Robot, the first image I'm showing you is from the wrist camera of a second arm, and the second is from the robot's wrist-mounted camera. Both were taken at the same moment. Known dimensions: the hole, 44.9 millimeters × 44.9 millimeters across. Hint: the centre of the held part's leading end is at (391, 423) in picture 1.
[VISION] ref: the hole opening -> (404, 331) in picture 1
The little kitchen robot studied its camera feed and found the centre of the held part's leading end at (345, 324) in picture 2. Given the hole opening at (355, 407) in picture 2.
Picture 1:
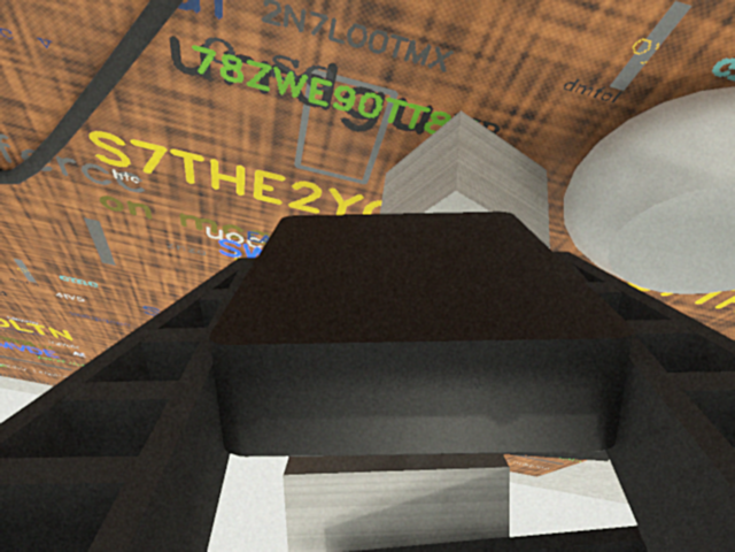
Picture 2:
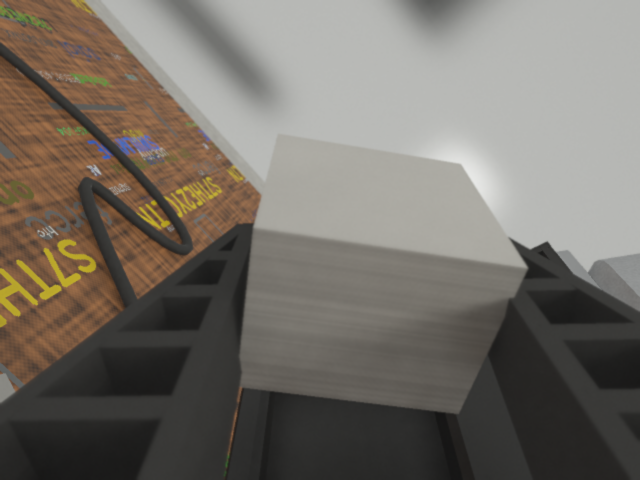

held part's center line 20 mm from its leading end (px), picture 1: (394, 503)
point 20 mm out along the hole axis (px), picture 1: (404, 413)
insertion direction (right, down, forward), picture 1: [-0.02, -0.94, -0.34]
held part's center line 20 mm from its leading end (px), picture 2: (363, 252)
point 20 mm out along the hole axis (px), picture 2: (356, 347)
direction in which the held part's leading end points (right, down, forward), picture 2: [-0.16, 0.84, 0.51]
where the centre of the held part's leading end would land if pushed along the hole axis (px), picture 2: (345, 398)
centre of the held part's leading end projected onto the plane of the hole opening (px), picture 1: (391, 327)
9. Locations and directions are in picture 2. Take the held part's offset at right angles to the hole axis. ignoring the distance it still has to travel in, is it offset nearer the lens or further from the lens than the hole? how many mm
further from the lens, 3 mm
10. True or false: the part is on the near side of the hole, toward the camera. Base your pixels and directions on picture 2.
False
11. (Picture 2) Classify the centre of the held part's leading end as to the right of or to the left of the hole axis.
left
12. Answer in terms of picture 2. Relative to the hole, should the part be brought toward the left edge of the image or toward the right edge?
It should be brought toward the right edge.
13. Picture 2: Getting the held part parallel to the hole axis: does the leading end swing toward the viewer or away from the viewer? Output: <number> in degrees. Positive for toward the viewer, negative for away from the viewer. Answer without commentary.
1
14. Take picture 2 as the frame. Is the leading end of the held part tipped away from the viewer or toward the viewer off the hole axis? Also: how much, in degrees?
1° away
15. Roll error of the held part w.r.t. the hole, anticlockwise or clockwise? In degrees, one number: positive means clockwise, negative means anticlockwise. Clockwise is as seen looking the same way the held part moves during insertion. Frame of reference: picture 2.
0
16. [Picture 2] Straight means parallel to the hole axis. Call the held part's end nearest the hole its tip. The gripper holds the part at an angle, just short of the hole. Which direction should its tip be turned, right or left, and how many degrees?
Right, 11 degrees
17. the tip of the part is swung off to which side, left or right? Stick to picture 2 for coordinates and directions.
left
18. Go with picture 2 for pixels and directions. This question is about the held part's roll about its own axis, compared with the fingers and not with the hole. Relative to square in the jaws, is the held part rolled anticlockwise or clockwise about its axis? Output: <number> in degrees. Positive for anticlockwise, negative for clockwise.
0
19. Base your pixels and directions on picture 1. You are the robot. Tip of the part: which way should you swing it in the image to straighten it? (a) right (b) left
a
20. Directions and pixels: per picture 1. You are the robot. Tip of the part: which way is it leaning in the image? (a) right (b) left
b
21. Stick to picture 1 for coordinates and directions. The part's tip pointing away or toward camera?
away
